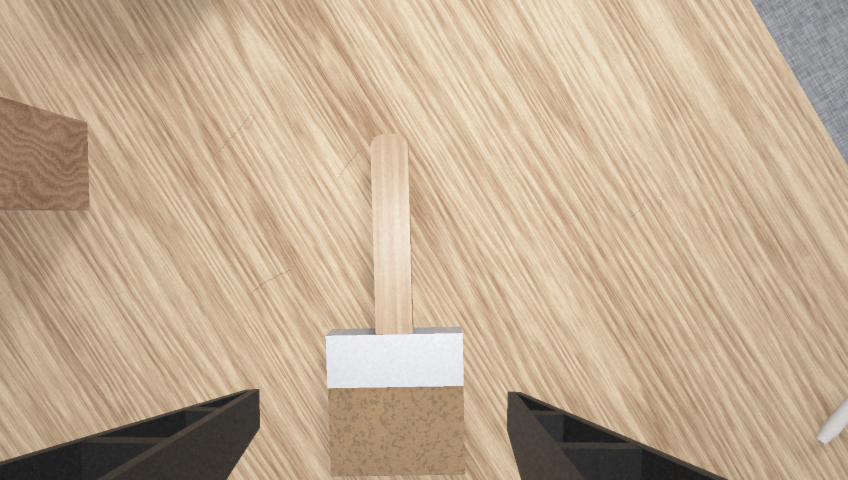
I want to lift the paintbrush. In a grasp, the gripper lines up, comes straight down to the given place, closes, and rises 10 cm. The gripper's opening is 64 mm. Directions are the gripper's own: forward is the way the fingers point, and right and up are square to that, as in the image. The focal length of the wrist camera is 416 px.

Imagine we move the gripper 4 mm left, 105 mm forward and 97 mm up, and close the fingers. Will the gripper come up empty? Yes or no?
Yes
